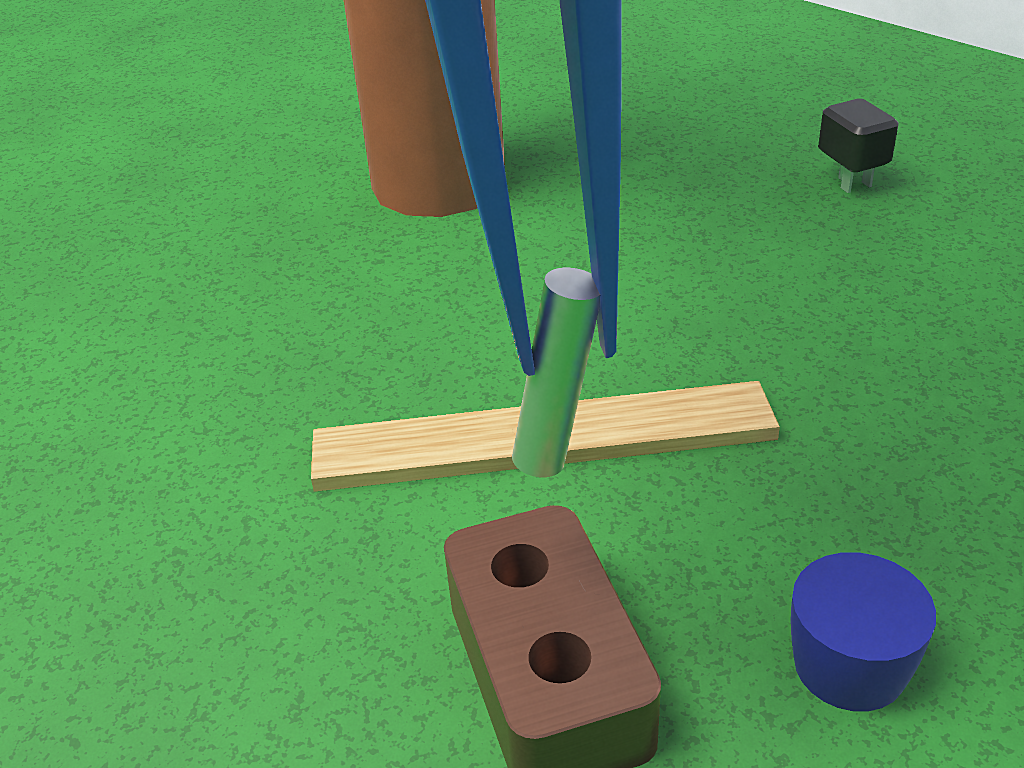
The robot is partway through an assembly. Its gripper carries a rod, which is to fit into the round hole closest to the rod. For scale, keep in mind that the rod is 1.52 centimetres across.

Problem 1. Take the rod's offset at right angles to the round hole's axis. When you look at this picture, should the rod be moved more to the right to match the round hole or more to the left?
left
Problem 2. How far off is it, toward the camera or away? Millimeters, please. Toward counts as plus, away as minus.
-2 mm
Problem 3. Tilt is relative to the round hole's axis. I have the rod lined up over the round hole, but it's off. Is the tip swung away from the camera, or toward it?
Toward the camera.
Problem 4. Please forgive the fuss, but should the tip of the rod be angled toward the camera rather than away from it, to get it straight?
No
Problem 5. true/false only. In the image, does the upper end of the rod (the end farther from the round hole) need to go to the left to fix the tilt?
true
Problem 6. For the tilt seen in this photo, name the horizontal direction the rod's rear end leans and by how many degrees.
Right, 11°
